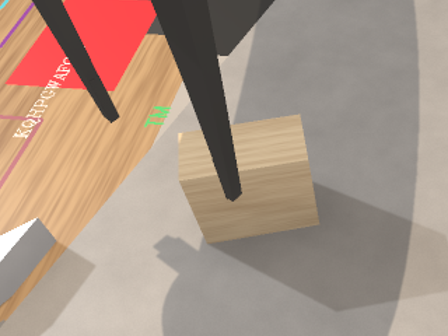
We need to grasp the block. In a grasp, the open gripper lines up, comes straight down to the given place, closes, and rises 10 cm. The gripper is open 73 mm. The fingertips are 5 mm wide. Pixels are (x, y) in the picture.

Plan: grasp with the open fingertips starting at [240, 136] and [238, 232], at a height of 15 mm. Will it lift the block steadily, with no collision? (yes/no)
yes
